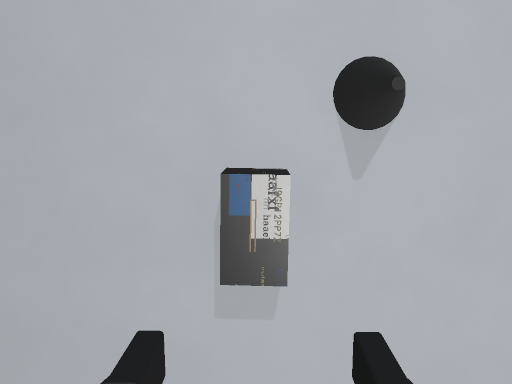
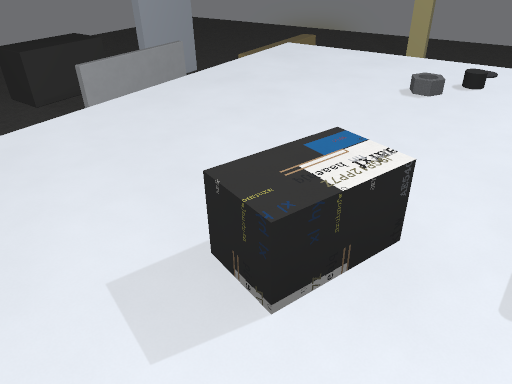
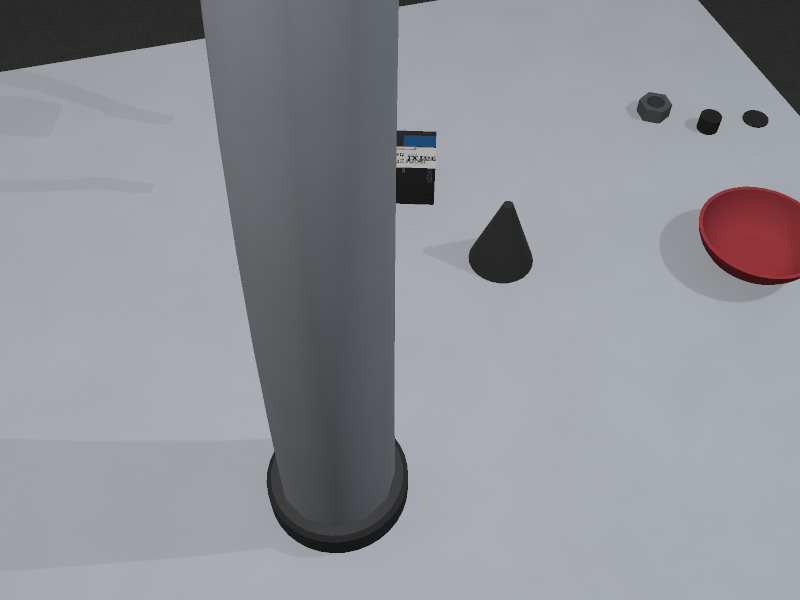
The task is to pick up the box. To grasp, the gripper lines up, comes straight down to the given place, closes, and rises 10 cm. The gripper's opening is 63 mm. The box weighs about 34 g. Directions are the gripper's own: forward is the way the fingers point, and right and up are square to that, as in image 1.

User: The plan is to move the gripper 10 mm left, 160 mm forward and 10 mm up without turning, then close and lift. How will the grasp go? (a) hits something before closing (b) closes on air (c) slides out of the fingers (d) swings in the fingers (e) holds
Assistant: e

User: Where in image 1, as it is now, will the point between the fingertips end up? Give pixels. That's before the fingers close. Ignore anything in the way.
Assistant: (246, 219)

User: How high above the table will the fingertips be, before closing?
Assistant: 5 mm
